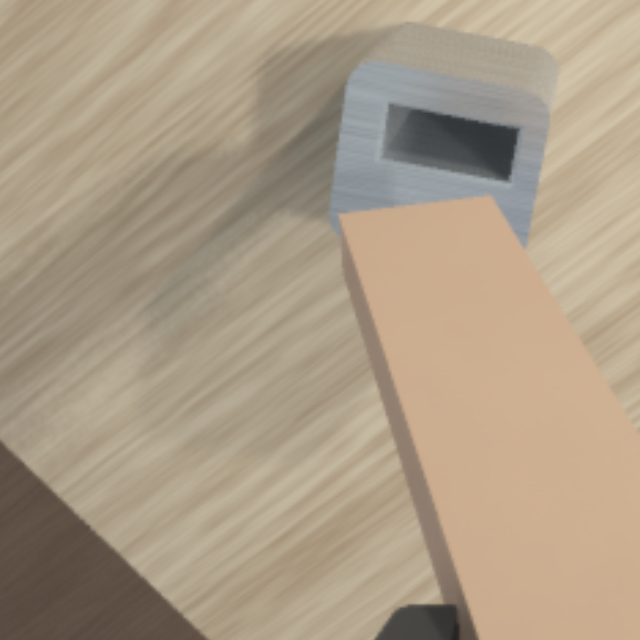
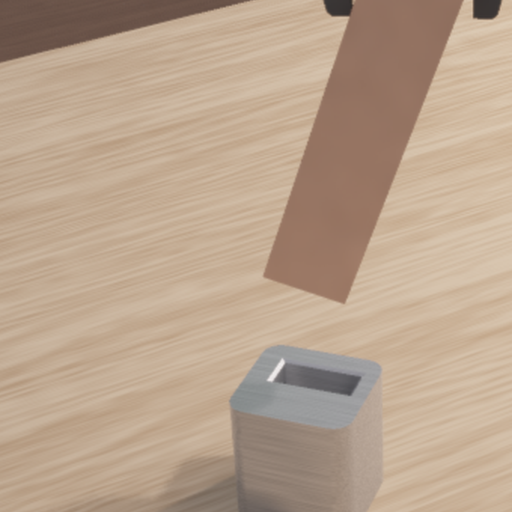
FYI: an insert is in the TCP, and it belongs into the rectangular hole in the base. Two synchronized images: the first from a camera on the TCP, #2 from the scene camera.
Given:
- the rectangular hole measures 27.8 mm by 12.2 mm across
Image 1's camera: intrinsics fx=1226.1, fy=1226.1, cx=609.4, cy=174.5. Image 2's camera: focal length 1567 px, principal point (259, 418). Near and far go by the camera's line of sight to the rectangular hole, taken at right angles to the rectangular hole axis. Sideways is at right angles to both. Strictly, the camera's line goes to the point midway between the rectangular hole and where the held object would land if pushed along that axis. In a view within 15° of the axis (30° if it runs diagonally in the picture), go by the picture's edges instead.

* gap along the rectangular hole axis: 41.1 mm
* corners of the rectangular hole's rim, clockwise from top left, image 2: (284, 360), (361, 374), (349, 394), (271, 379)
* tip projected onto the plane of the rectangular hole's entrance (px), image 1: (446, 168)
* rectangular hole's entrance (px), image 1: (449, 144)
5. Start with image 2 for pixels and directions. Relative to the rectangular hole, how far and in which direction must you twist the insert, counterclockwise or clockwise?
Twist it 11° clockwise.
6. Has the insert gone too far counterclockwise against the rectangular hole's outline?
Yes
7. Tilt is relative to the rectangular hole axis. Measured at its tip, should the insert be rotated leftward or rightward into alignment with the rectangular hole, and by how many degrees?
Rightward, 17°
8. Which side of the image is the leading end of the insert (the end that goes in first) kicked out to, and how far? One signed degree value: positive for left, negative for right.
17°
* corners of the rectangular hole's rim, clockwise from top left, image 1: (388, 104), (519, 130), (509, 184), (379, 159)
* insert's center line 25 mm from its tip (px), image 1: (446, 298)
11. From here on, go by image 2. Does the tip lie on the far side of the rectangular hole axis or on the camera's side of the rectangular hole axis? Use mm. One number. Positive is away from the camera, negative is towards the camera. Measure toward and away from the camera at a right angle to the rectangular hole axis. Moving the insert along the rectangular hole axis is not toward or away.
-5.0
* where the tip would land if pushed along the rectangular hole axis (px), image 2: (311, 385)
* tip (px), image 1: (417, 234)
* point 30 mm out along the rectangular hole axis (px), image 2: (313, 300)
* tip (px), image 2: (306, 279)
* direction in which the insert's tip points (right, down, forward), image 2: [-0.25, 0.68, 0.69]
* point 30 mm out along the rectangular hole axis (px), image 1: (429, 187)
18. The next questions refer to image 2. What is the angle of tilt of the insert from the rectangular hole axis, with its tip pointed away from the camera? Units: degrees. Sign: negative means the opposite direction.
+10
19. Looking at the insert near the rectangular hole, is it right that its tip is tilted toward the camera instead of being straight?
No
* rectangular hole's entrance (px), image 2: (316, 376)
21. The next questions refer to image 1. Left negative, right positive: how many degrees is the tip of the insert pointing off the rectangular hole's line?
-20°
